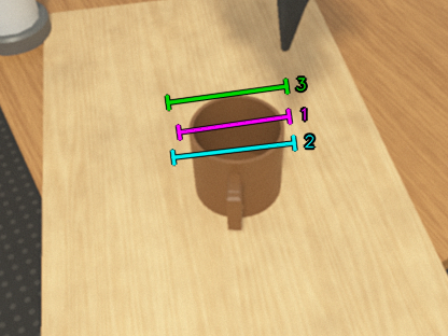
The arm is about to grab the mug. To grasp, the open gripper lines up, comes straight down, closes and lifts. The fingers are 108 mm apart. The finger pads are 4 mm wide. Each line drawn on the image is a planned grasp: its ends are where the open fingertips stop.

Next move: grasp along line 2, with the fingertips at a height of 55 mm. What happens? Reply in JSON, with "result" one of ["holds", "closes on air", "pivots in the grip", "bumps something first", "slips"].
{"result": "holds"}
